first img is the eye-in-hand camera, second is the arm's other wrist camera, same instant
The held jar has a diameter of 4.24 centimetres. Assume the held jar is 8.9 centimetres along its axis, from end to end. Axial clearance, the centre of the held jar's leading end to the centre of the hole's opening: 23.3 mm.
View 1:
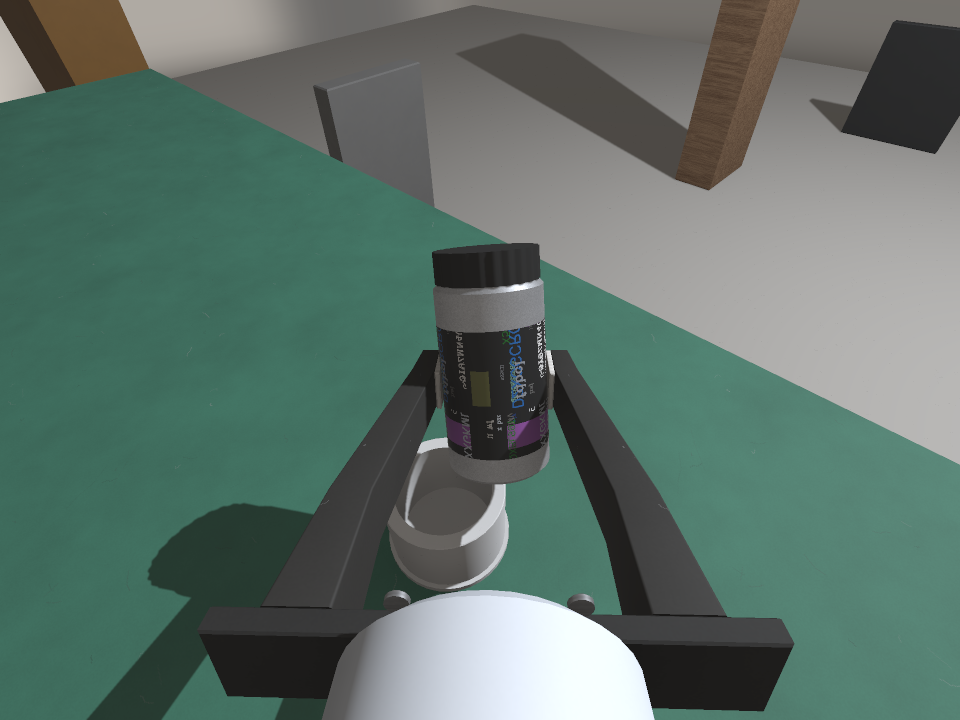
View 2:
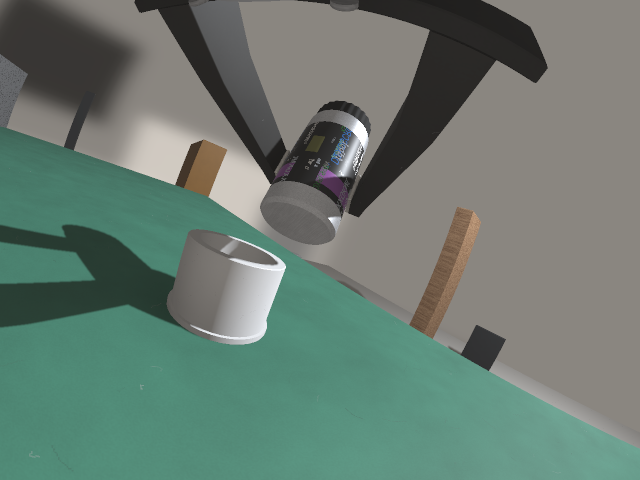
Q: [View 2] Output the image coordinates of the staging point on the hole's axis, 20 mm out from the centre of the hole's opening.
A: [250, 213]

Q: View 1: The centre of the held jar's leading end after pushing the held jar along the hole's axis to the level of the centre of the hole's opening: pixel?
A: [499, 489]

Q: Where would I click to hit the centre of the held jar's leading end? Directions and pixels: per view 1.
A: [499, 460]

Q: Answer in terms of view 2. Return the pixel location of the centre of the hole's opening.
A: [237, 247]

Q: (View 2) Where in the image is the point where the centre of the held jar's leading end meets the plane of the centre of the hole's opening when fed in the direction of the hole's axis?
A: [279, 266]

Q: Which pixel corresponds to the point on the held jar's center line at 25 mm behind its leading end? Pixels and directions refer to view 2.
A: [312, 189]

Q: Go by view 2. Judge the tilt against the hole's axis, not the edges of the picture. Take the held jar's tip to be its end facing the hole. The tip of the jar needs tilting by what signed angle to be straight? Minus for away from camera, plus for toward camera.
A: -28°

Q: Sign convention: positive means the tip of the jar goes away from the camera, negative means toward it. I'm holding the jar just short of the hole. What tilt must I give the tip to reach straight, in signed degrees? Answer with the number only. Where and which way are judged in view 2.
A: 28

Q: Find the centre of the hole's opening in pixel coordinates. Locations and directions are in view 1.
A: [443, 488]

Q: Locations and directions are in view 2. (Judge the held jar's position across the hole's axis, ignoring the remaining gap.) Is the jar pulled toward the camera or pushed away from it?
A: pulled

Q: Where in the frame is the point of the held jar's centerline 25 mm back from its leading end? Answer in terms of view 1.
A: [495, 406]

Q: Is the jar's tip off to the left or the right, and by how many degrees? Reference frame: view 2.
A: The left, 5°

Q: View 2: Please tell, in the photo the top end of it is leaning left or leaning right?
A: right

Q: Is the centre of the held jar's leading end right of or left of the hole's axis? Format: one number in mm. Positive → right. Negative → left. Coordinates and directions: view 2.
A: 24.8

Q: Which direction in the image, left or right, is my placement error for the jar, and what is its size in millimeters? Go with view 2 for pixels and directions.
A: Right, 24.8 mm

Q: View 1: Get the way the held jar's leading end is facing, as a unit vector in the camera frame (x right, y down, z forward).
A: [0.07, 0.96, 0.28]

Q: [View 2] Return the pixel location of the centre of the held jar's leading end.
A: [295, 225]

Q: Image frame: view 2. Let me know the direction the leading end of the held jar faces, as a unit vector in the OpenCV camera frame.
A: [-0.33, 0.84, -0.43]
